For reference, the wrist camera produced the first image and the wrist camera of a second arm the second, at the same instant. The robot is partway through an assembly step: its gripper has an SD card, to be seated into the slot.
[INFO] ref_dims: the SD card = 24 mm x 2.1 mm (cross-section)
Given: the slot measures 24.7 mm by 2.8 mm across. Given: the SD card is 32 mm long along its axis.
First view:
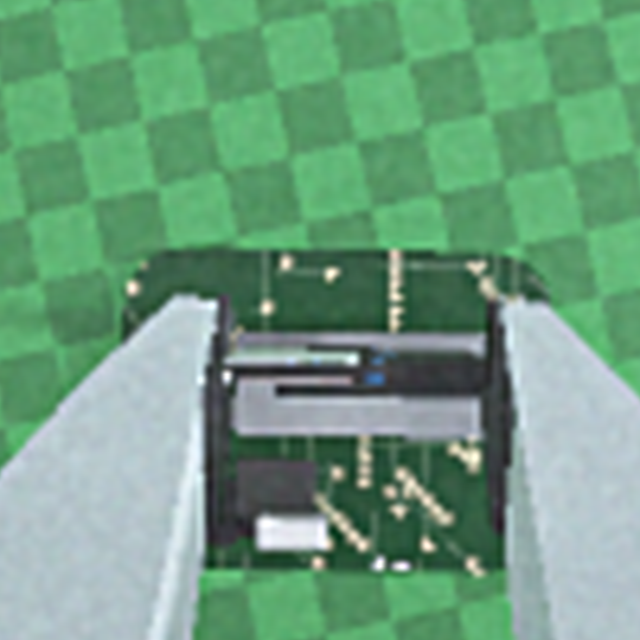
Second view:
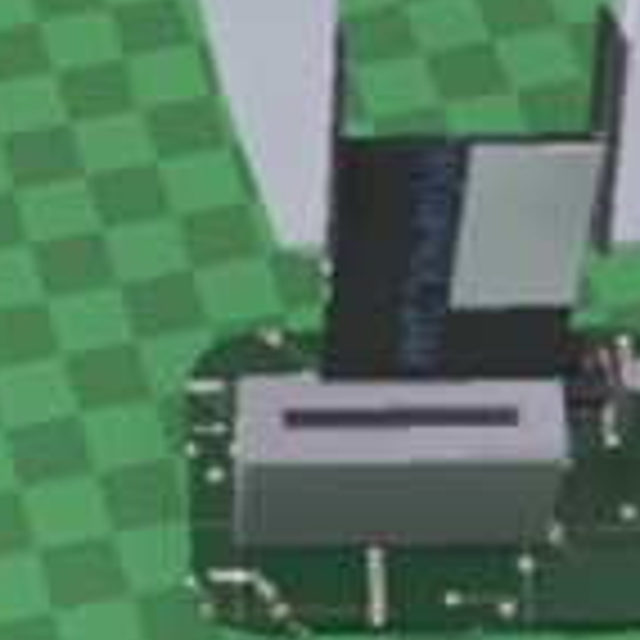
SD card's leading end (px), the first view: (358, 356)
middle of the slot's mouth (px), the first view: (379, 386)
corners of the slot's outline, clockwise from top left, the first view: (273, 372), (486, 375), (485, 399), (273, 396)
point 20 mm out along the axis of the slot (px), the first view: (384, 396)
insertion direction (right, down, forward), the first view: [0.02, 0.03, 1.00]
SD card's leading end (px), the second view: (437, 375)
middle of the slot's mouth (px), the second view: (401, 417)
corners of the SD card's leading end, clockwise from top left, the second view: (317, 369), (557, 366), (558, 382), (318, 385)
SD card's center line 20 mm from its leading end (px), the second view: (458, 234)
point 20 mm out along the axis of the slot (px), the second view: (416, 285)
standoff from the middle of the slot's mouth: 11 mm
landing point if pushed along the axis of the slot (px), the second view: (428, 446)
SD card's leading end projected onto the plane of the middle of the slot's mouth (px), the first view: (357, 353)

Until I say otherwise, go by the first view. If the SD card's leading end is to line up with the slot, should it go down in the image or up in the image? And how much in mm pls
4 mm down

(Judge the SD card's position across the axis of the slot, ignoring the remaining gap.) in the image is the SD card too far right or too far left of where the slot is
too far left

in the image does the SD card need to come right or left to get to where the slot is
right

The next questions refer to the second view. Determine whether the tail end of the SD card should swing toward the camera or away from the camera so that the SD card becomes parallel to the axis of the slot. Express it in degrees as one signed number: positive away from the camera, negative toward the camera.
-1
